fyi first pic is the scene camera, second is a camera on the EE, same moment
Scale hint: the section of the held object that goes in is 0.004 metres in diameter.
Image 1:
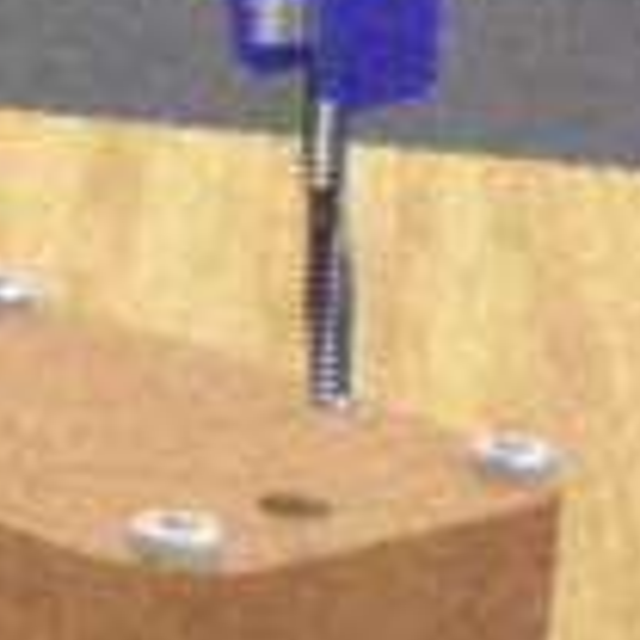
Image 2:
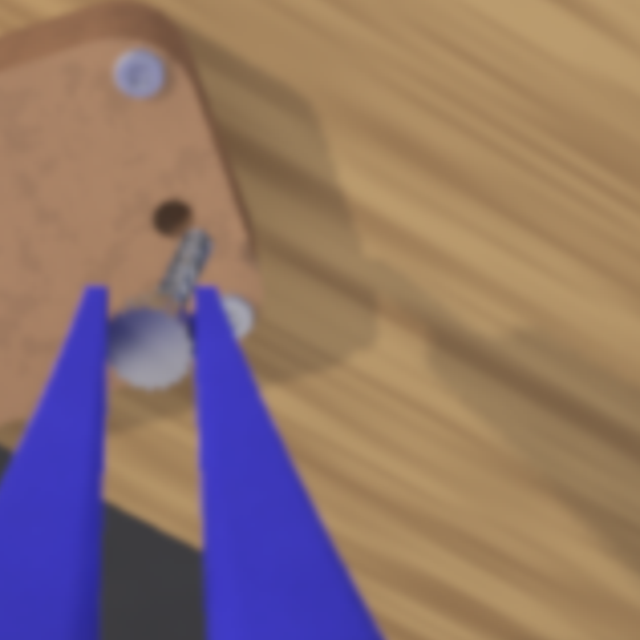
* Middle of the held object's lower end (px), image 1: (330, 407)
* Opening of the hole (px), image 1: (295, 507)
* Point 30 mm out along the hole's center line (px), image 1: (336, 74)
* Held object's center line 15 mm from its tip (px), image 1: (326, 181)
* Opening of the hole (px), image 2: (173, 219)
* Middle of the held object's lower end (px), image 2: (197, 242)
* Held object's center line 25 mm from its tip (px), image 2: (153, 335)
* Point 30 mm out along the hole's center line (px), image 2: (178, 329)
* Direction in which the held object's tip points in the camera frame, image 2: [0.22, -0.28, 0.93]
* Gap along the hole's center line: 8 mm
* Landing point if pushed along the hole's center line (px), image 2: (195, 217)
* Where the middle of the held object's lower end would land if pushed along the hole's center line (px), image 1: (319, 519)

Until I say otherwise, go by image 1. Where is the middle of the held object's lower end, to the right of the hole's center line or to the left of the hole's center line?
Right

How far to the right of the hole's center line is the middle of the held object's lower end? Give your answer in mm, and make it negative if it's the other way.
2

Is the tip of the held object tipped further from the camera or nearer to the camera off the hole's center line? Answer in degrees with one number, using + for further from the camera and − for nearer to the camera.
-10.9

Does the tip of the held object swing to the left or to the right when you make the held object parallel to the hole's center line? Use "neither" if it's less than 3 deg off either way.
Left

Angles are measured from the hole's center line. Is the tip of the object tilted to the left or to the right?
The tip is tilted to the right.

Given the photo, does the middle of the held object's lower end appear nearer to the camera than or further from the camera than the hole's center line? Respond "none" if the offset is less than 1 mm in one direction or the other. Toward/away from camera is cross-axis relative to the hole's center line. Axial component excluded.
Nearer

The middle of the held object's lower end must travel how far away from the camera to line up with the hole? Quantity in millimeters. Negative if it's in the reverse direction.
2

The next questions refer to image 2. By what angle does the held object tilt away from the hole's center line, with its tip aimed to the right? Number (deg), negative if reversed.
12.6

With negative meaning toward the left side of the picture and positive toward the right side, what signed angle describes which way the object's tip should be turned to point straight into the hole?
-12.6°
